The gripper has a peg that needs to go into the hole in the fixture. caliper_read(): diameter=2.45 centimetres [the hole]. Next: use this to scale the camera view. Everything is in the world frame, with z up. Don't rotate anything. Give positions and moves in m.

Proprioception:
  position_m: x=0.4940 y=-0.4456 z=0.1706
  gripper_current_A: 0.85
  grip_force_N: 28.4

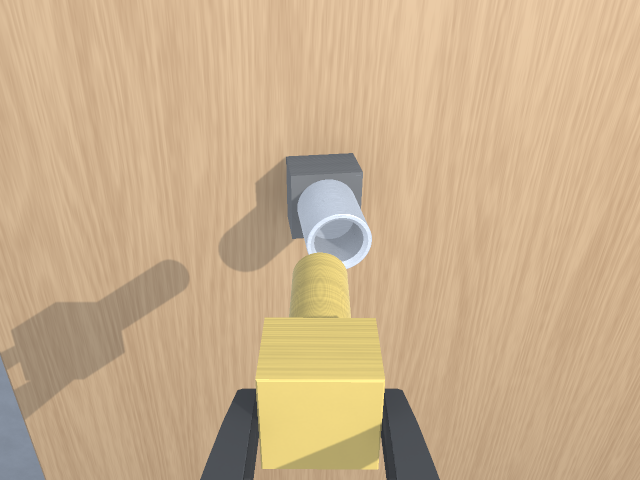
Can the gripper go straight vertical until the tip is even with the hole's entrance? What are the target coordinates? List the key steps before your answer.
Now at x=0.4940 y=-0.4456 z=0.1706
Move by x=0.0000 y=0.0000 z=-0.0391
x: 0.4940 + 0.0000 = 0.4940
y: -0.4456 + 0.0000 = -0.4456
z: 0.1706 - 0.0391 = 0.1315
Answer: x=0.4940 y=-0.4456 z=0.1315

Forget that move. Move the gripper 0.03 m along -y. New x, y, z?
x=0.4940 y=-0.4756 z=0.1706
